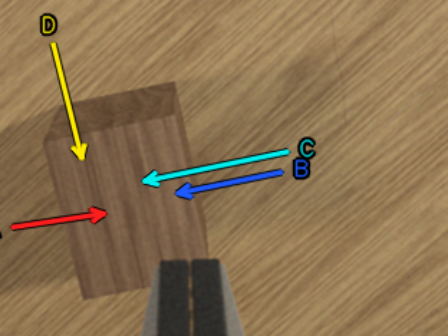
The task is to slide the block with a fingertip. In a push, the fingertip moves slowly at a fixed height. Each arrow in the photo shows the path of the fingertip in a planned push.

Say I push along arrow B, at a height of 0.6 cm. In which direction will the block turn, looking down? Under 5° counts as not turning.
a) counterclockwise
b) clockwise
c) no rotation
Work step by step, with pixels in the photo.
The push goes from (280, 172) to (178, 193).
In the photo, it goes mostly left.
The center of mass is at (131, 185). Projected to the push's height, it's at (133, 169).
The push's line passes below the center of mass.
Pushing left, below the center of mass, turns it clockwise.
Answer: b
